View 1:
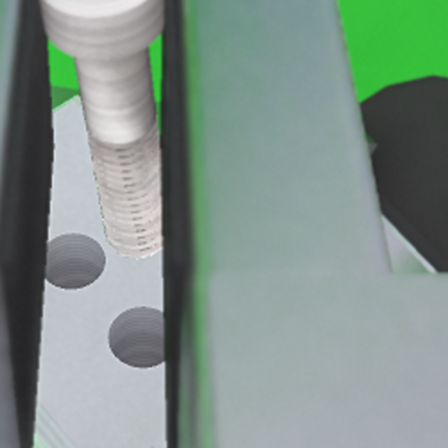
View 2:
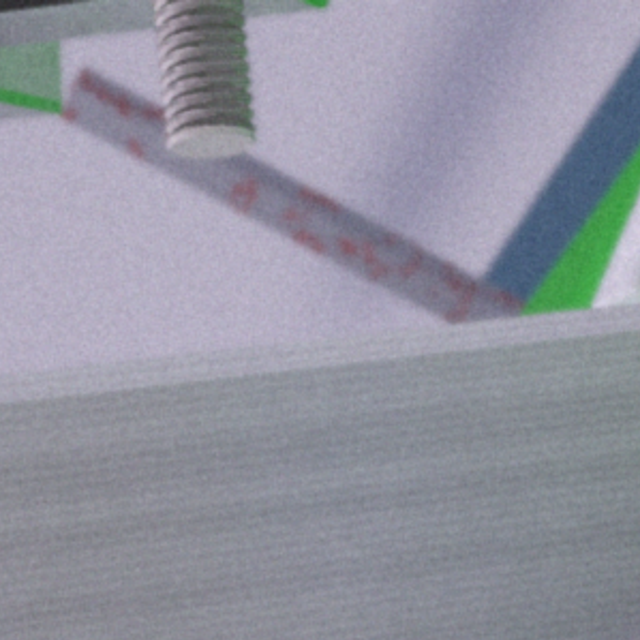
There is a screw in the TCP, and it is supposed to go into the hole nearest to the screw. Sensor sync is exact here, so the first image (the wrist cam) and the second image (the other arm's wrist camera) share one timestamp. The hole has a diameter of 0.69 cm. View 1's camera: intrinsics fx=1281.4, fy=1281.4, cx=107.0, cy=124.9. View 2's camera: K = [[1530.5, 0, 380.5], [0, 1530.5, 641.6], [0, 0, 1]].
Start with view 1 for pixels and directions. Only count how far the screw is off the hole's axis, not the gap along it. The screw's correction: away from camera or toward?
Toward the camera.

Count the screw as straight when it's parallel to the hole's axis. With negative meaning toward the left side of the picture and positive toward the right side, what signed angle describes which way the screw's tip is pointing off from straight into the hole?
+4°

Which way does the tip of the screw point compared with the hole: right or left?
Right

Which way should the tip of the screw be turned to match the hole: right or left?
Left
